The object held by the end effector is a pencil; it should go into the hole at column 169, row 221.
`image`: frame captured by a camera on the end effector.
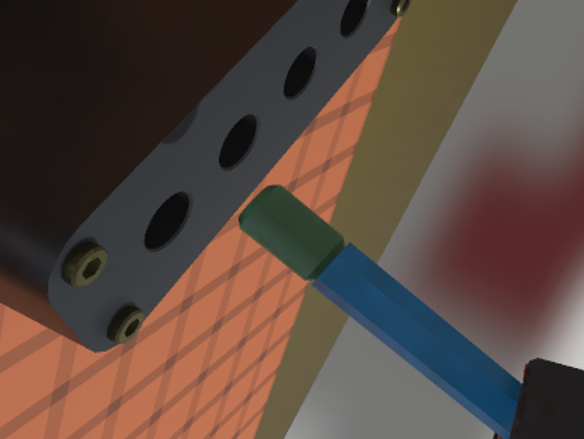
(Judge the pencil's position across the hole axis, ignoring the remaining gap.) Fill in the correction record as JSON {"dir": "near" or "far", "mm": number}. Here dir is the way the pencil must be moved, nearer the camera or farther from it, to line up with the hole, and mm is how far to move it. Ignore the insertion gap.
{"dir": "far", "mm": 8.4}
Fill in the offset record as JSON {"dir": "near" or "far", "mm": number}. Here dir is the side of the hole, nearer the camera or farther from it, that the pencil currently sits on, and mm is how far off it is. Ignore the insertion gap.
{"dir": "near", "mm": 8.4}
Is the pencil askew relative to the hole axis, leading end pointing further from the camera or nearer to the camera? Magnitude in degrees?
15° nearer
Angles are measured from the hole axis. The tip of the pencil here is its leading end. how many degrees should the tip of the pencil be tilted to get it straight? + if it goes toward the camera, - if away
-15°
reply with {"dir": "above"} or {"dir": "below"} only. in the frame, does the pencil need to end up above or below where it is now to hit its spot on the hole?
{"dir": "below"}
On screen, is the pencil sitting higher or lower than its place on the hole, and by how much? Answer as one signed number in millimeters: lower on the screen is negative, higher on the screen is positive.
+7.5 mm
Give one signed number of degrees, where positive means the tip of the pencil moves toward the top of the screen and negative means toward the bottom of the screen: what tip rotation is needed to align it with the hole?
-11
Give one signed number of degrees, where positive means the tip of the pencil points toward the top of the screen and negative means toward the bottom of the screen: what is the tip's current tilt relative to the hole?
11
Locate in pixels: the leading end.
(254, 201)
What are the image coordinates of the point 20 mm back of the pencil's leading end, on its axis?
(373, 298)
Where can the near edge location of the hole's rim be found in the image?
(155, 215)
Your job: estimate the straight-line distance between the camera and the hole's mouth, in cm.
12.6 cm
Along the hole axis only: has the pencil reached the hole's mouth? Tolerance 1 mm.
No
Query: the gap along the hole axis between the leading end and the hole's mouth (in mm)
11.8
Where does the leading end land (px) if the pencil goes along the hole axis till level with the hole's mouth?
(174, 159)
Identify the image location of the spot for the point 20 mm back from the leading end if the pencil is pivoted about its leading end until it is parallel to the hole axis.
(389, 272)
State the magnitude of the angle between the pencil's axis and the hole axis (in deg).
19
